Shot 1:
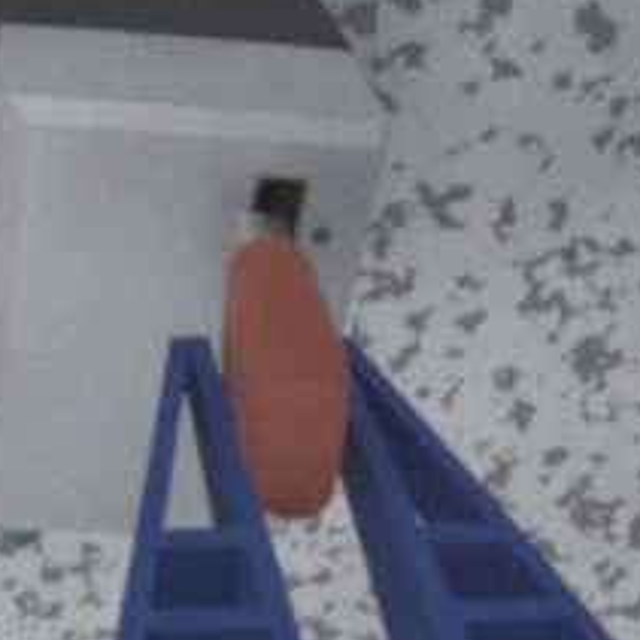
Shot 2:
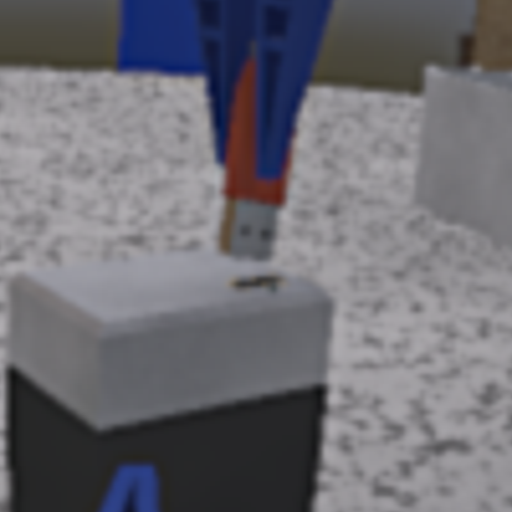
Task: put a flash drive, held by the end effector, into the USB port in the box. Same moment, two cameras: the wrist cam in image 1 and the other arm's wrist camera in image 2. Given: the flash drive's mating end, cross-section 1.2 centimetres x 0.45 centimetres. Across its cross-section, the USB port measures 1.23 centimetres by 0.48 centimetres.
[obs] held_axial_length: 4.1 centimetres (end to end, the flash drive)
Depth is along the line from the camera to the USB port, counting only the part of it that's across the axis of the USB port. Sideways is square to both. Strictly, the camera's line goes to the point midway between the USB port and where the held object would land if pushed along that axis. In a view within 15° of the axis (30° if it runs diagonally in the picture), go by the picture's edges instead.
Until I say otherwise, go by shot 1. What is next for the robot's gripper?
Tilt the flash drive's rear end 15° further from the camera, pivoting on its tip. Roll it 3° clockwise, as seen from its rear end. Shift the flash drive 3 mm to the right. Then guide it straight in.
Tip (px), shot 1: [254, 270]
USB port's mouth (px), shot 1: [273, 231]
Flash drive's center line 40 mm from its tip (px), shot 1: [298, 445]
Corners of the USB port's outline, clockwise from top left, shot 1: [261, 177], [306, 180], [284, 283], [240, 280]
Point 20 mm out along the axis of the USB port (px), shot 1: [316, 342]
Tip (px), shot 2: [244, 258]
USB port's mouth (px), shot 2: [257, 282]
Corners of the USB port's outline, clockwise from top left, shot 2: [227, 282], [274, 275], [287, 281], [240, 288]
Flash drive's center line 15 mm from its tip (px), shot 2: [255, 187]
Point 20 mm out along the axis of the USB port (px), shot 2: [264, 188]
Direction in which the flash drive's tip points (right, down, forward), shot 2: [-0.14, 0.95, 0.27]
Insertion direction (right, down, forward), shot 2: [-0.03, 0.88, 0.48]
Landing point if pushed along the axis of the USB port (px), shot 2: [242, 279]
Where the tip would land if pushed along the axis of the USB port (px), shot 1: [245, 246]
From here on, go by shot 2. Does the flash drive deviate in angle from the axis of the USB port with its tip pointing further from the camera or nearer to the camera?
Nearer
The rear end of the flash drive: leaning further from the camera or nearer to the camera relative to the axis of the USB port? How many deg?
Further, 14°
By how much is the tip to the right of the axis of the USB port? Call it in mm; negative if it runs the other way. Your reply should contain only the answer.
-3
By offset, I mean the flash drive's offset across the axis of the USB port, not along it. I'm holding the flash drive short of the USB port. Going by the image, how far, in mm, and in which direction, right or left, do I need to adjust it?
3 mm, right
